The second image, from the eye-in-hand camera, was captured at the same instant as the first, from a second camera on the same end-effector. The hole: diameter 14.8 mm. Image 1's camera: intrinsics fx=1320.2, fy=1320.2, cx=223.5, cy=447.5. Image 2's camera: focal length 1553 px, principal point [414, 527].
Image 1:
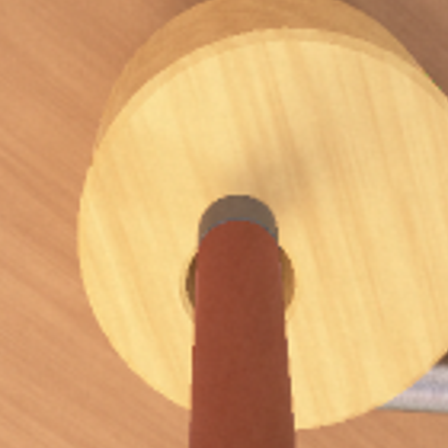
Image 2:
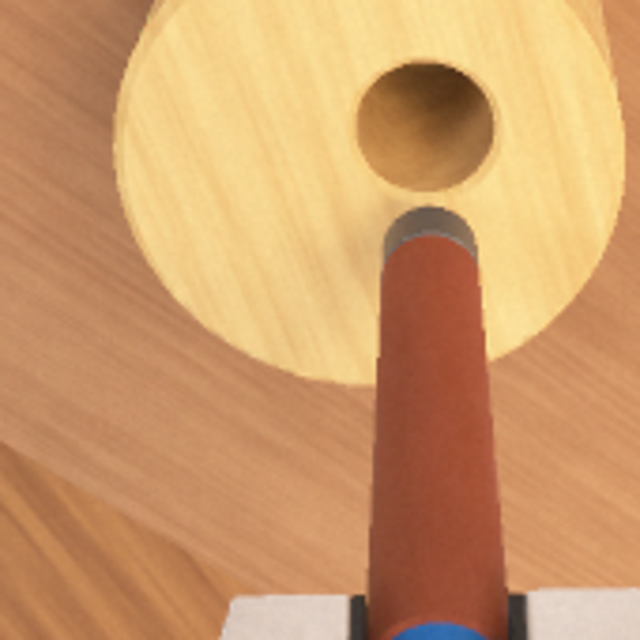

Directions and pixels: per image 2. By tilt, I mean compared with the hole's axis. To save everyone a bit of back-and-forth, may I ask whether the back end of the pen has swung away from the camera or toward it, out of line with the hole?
Toward

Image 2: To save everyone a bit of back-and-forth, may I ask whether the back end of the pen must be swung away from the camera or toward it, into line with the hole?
Away

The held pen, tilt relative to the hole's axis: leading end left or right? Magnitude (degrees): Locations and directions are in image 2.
1° left

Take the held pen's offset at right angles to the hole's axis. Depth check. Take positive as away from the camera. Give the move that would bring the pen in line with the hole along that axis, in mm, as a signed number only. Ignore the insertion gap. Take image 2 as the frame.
-9.9

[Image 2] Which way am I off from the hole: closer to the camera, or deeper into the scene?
Deeper into the scene.

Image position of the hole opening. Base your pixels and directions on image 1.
[241, 285]

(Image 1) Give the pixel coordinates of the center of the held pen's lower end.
[237, 229]

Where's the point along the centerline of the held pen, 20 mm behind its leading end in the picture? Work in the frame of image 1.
[239, 299]

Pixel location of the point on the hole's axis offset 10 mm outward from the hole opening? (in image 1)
[243, 312]

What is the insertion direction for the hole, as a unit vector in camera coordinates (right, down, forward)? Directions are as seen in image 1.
[-0.03, -0.45, 0.89]

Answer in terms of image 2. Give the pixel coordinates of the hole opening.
[424, 132]

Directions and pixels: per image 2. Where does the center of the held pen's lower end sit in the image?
[429, 247]

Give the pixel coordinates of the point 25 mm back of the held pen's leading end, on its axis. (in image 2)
[432, 352]

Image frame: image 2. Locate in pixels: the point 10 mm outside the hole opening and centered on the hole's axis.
[422, 175]

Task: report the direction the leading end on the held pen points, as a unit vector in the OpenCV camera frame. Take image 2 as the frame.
[0.00, -0.54, 0.84]

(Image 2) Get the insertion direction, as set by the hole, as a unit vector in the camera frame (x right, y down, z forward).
[0.03, -0.63, 0.78]

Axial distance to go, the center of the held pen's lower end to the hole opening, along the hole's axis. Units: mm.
6.7 mm

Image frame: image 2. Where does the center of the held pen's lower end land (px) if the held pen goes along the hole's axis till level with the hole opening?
[430, 217]

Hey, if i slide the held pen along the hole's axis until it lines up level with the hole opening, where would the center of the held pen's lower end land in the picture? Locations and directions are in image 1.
[235, 213]
